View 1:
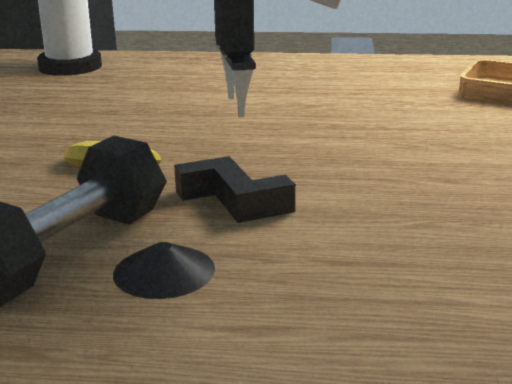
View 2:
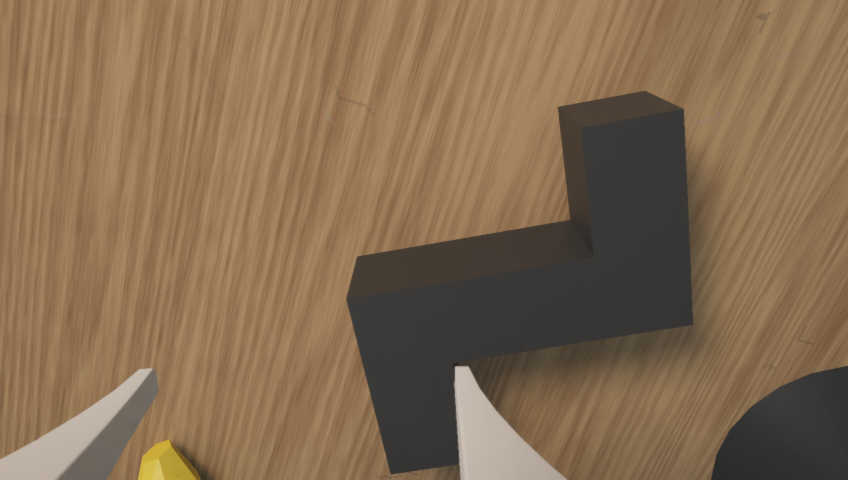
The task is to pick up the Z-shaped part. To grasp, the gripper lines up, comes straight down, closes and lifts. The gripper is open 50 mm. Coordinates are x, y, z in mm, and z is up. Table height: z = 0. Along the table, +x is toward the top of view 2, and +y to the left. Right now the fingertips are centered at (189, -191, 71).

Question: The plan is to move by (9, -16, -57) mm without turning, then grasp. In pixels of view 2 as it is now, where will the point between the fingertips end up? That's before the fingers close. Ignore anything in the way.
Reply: (408, 219)

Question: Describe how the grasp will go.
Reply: The fingers miss it, and close on air.

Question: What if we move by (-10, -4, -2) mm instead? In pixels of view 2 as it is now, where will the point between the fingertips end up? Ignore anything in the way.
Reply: (335, 421)

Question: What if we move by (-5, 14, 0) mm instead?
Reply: (226, 401)
